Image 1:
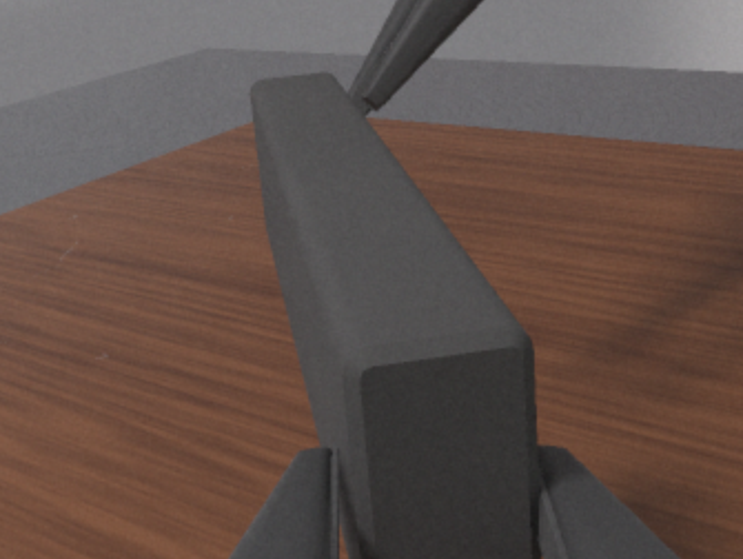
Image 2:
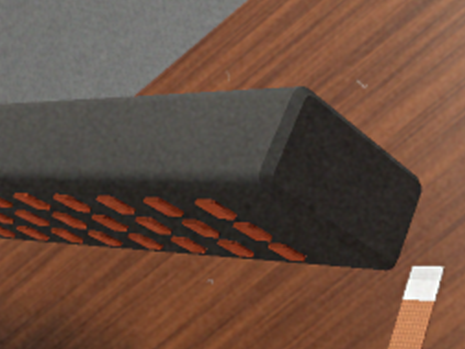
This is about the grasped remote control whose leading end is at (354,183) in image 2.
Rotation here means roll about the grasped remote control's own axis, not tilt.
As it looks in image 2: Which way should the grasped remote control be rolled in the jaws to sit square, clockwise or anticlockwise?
Anticlockwise
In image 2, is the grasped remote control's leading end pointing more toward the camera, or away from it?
Toward
